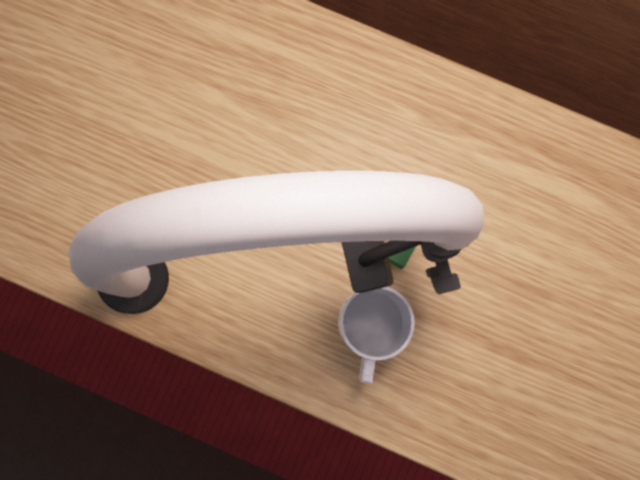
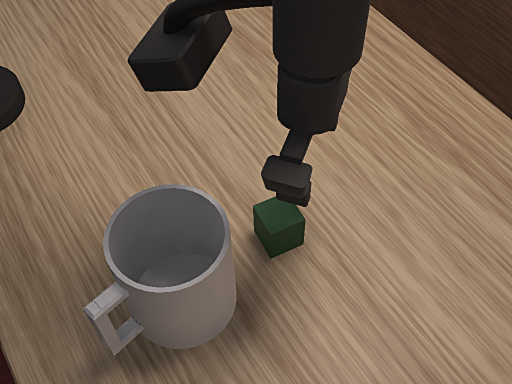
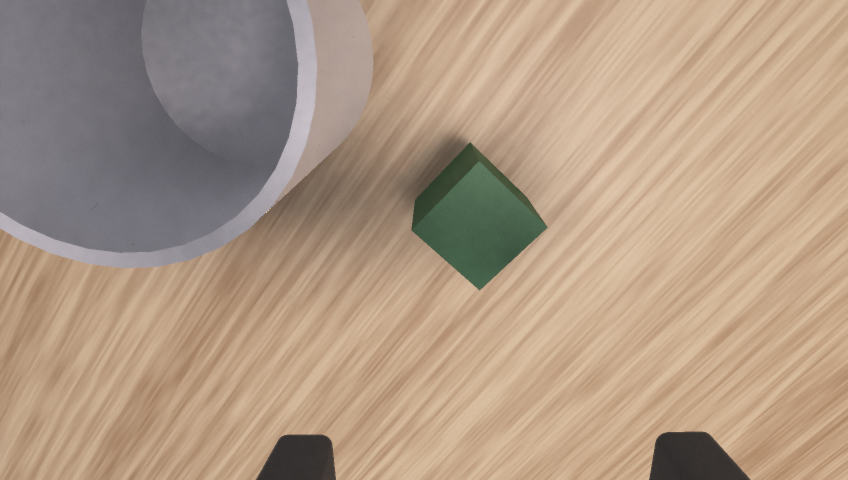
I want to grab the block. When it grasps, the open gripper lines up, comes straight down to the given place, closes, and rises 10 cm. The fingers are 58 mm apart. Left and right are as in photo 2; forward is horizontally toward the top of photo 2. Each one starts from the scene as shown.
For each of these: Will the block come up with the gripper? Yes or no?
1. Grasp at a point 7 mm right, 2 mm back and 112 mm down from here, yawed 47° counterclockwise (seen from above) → No
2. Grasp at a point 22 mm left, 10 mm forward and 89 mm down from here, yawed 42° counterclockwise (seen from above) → Yes
